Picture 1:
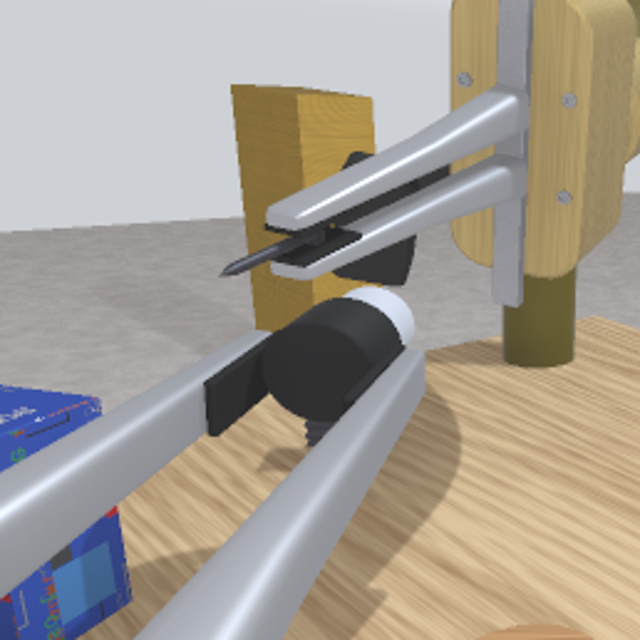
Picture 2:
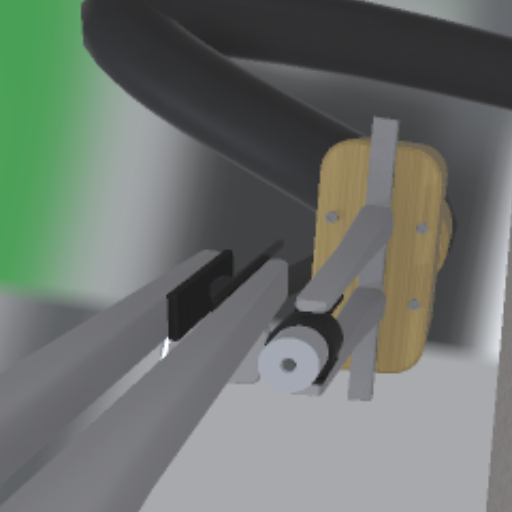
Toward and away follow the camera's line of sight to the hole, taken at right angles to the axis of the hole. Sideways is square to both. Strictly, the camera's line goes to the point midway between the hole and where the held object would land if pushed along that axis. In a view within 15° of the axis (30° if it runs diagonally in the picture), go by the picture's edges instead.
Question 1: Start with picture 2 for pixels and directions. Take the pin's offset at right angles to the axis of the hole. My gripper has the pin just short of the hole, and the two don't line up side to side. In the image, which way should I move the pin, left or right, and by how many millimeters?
Left, 5.6 mm

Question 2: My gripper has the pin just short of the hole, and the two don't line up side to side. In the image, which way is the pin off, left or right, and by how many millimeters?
Right, 5.6 mm

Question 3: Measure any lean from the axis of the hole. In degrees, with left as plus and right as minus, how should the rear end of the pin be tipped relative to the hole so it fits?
-6.7°

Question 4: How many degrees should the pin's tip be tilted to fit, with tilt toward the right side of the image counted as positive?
-6.7°

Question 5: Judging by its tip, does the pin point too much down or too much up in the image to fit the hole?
up

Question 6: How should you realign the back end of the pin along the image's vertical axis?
Tilt it up

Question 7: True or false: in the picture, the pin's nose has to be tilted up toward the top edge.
False

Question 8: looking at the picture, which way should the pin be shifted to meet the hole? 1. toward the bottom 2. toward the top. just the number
1
